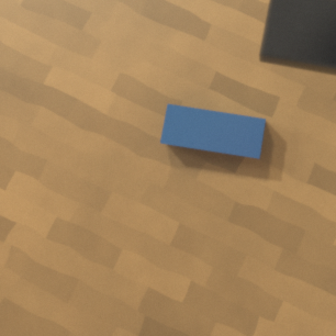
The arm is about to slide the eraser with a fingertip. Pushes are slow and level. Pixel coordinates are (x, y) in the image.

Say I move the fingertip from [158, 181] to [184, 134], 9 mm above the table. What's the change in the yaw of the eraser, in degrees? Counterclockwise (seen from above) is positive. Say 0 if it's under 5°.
-24
